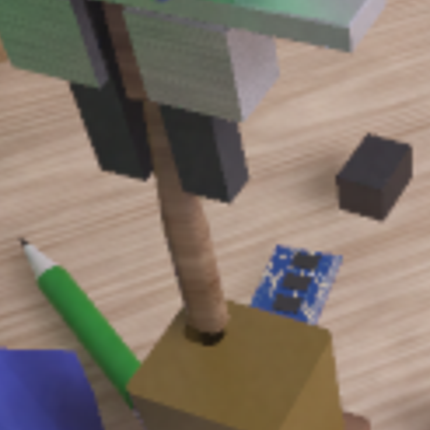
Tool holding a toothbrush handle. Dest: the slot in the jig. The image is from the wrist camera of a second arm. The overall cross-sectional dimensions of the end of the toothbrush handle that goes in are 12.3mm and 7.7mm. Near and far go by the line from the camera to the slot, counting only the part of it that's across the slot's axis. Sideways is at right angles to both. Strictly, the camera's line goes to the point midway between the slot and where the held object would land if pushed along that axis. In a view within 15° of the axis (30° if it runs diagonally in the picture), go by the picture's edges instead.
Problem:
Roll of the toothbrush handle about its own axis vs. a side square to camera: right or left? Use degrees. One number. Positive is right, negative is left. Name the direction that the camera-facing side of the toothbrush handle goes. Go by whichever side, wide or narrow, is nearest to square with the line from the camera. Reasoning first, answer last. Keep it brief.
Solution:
Across its lower end, its midline runs from (198, 326) to (222, 327)
Square to the camera, that would run from (198, 329) to (222, 324)
So it's rolled about 20° left
So: -20
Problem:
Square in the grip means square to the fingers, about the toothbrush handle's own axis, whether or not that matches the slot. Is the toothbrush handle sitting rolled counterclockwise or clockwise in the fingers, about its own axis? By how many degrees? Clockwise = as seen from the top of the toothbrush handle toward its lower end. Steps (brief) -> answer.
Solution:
Across its lower end, its midline runs from (198, 326) to (222, 327)
Square in the fingers, that would run from (199, 323) to (220, 330)
So it's rolled about 19° counterclockwise
So: Counterclockwise, 19°
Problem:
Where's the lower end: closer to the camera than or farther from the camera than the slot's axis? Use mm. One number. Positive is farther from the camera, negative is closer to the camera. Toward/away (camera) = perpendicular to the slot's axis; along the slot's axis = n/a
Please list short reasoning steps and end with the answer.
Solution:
Lower end at (210, 327), slot at (204, 333)
Gap along the axis ≈ 1.1 mm
Pushed straight in, it lands at (210, 329)
Its miss has a component of 1.6 px farther from the camera
Scale that way ≈ 2.46 px/mm
Offset = 1.6 / 2.46 = 0.7 mm
So: 0.7
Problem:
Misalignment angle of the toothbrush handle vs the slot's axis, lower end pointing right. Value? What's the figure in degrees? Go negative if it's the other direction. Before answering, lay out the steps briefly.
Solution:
Lower end at (210, 327)
50 mm back along its center line: (181, 207)
If it were straight, that would be at (173, 206)
The difference has a component of 6.6 px right
At about 3.88 px/mm, that's 6.6 / 3.88 = 1.7 mm
Its top leans asin(1.7 / 50) = 2° that way, so its lower end points left
So: -2
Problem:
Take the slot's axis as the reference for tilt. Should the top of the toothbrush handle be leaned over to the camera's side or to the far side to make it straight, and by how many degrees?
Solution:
To the far side, 2 degrees.
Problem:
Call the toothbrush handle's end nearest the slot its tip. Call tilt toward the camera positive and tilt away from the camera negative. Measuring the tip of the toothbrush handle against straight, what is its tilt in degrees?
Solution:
-2°
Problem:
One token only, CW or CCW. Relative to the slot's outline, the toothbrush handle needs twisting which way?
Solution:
CW
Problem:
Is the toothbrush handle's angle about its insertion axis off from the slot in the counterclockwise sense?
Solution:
Yes.
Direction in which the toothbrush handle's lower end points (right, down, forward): [-0.02, 0.60, 0.80]
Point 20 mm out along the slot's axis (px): (190, 289)
